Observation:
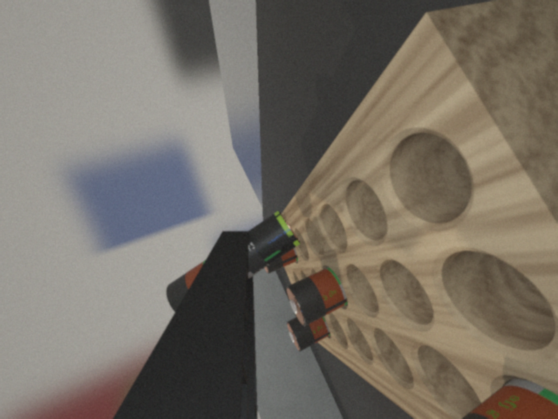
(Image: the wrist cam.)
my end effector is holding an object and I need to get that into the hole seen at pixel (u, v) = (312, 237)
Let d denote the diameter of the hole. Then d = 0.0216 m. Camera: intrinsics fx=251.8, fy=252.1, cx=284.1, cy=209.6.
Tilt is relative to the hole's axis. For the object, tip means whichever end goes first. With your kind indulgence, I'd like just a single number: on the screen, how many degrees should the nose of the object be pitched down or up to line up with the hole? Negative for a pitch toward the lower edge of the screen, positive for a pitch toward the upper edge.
-12°

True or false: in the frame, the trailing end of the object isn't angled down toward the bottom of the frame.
False

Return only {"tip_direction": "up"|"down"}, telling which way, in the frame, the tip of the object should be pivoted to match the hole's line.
{"tip_direction": "down"}

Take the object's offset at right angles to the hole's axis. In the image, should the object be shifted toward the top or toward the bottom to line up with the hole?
Toward the bottom

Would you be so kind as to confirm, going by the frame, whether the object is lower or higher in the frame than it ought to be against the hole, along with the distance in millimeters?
Higher, 9.8 mm

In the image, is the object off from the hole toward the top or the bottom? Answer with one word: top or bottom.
top

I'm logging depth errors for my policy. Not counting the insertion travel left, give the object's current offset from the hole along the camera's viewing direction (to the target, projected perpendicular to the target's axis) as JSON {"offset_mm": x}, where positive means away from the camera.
{"offset_mm": -4.3}

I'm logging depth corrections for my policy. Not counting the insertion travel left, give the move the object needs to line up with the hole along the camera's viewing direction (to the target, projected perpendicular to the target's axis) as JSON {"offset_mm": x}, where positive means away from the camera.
{"offset_mm": 4.3}

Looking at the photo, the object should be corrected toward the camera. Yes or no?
No

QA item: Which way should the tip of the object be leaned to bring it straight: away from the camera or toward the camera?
The tip should be leaned 17° away from the camera.

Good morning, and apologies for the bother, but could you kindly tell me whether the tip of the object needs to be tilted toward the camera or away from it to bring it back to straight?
Away
